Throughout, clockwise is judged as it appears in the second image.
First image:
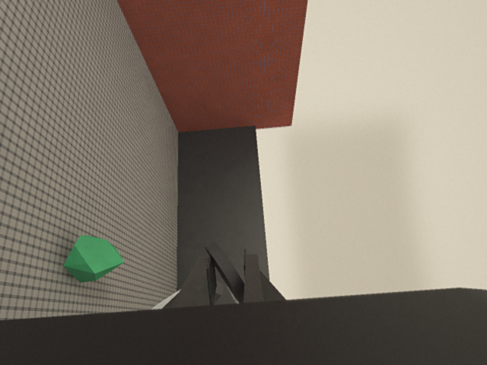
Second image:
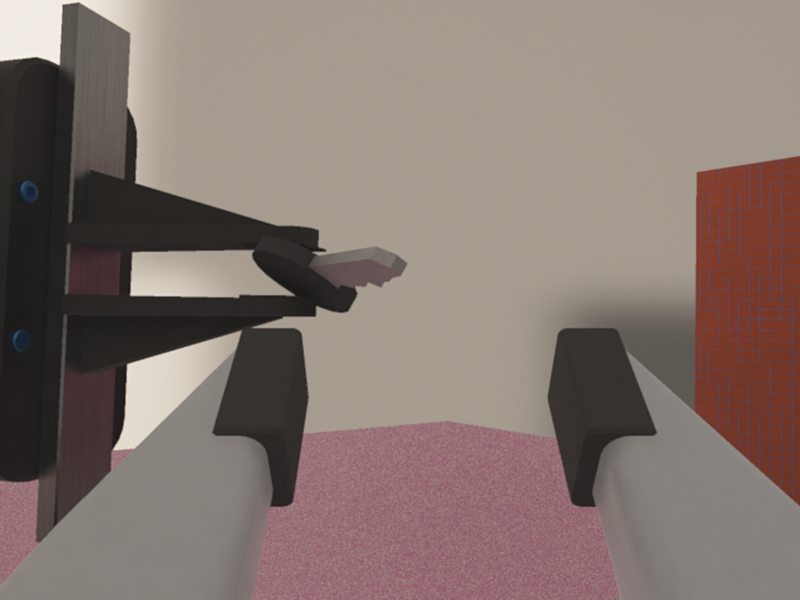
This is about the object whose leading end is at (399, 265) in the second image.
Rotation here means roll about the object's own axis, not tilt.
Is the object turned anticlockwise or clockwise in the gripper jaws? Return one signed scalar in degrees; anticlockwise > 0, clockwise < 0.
-31
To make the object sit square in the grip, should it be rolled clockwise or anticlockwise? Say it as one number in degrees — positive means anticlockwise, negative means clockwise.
31
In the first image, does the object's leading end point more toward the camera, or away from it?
away
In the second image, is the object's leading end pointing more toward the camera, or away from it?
toward
